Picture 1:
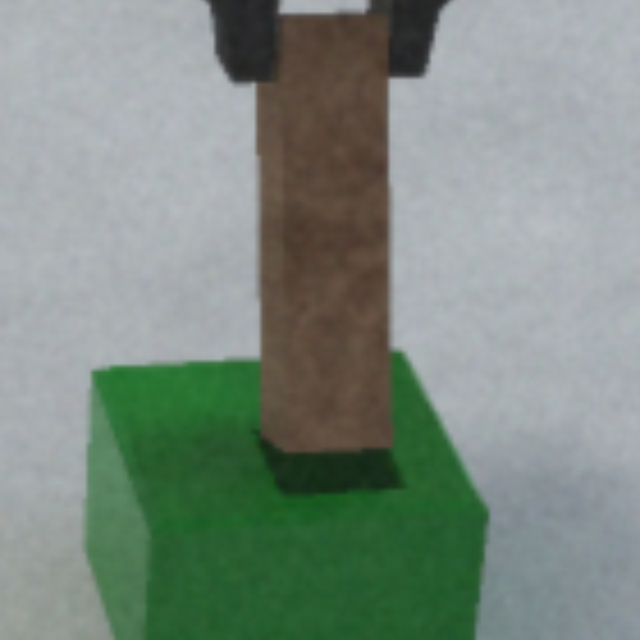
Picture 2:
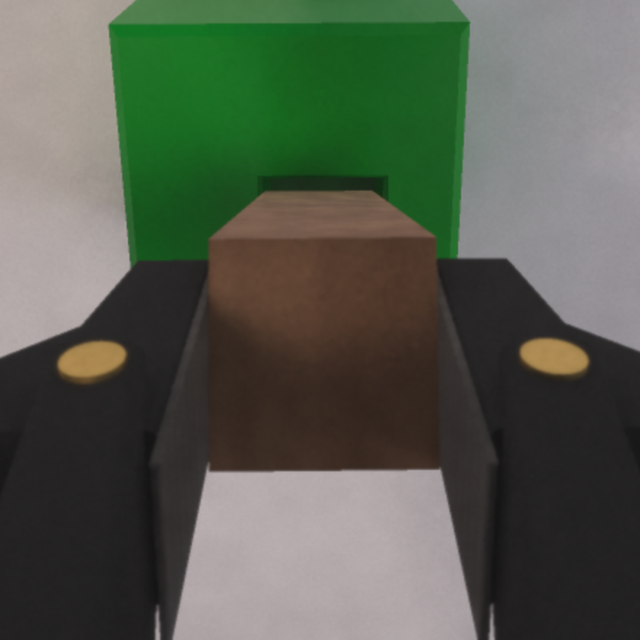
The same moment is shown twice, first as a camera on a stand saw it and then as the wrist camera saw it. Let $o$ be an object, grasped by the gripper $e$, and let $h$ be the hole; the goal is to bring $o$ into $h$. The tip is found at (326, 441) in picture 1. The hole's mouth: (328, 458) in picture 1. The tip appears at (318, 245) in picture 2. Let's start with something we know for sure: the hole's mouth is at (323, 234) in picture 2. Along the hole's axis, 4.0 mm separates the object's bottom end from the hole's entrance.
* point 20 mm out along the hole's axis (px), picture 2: (323, 289)
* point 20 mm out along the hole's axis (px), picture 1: (336, 367)
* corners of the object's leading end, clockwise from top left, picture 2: (264, 191), (372, 190), (373, 299), (265, 300)
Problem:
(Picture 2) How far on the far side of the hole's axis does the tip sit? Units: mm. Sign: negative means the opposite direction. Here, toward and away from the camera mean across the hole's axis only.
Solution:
0.2
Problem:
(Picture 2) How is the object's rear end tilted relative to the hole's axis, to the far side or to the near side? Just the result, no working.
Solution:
near side
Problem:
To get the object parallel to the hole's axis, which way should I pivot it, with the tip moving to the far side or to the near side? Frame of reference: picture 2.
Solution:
near side
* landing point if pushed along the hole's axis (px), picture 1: (324, 459)
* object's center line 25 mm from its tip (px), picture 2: (319, 264)
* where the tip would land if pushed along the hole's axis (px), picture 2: (318, 235)
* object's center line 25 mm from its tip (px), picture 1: (324, 310)
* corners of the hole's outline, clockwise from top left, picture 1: (256, 431), (371, 424), (402, 486), (284, 494)
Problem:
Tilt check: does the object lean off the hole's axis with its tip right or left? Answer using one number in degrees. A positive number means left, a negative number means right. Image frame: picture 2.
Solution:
0
